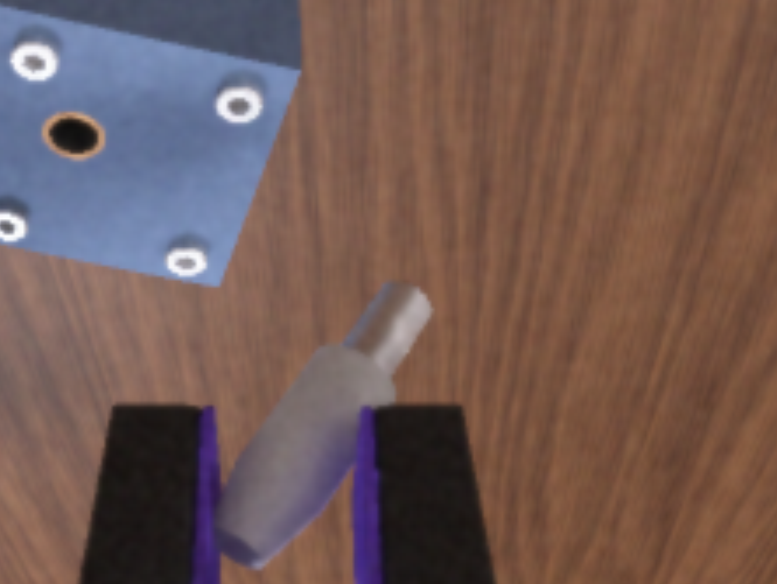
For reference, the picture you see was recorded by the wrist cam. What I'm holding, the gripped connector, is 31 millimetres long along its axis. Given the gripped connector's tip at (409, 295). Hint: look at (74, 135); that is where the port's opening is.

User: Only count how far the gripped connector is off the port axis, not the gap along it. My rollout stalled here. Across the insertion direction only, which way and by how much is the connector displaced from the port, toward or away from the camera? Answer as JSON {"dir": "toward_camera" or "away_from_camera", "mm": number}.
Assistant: {"dir": "toward_camera", "mm": 7}
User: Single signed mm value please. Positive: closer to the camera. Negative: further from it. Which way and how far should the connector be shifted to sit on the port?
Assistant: -7
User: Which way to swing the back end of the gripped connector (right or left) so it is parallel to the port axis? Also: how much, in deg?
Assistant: 31° right
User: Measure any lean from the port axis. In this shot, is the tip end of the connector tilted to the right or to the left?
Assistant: It's tilted to the right.
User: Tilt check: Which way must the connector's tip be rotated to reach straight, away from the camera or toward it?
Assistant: The tip must be rotated 3° away from the camera.
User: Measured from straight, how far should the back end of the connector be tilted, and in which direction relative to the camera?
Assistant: 3°, toward the camera
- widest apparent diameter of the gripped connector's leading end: 39 px
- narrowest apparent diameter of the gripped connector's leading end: 23 px
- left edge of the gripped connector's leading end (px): (392, 287)
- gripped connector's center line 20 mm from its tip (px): (304, 450)
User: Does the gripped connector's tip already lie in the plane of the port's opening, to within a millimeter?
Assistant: no
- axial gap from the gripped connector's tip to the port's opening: 26 mm
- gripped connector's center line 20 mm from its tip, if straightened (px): (425, 475)
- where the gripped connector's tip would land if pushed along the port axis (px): (391, 110)
